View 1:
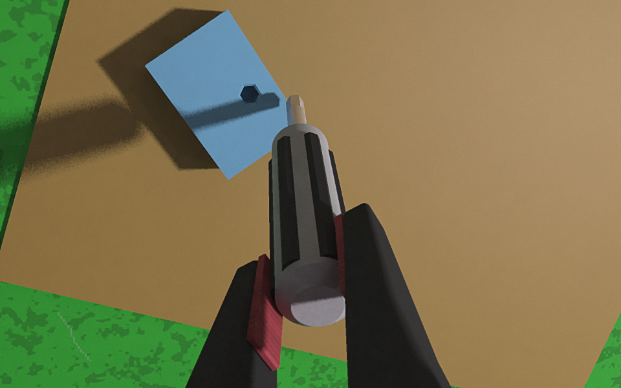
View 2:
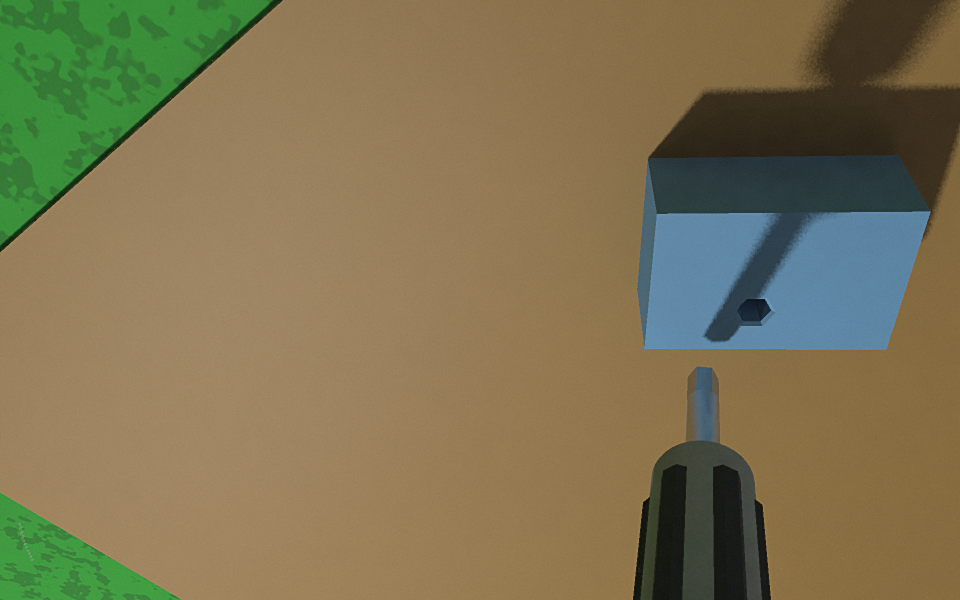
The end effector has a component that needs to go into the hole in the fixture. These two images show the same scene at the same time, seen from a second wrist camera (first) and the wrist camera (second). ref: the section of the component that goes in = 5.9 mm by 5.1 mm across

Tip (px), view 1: [294, 101]
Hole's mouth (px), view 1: [249, 94]
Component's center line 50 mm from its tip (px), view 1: [302, 173]
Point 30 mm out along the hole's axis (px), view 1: [261, 104]
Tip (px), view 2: [703, 377]
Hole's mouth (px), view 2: [754, 312]
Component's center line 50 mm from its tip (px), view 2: [701, 539]
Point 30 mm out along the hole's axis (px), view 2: [785, 427]
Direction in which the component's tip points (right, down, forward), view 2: [0.22, -0.41, 0.89]
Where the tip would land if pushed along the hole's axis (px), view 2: [698, 353]
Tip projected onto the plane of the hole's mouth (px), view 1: [290, 99]
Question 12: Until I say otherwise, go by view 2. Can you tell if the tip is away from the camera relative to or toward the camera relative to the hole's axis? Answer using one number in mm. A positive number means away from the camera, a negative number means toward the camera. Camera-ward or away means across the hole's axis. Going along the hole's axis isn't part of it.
7.9
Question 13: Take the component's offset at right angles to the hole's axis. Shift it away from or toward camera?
Toward
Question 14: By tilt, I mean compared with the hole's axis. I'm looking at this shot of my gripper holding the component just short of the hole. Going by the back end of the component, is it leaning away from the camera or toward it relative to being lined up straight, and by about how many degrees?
Toward the camera, 17°
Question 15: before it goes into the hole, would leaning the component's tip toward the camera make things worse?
no
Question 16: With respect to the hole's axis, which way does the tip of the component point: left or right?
Right
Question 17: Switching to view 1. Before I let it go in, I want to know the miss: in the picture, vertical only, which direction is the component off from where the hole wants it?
Down
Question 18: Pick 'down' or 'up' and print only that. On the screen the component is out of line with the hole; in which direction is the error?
down
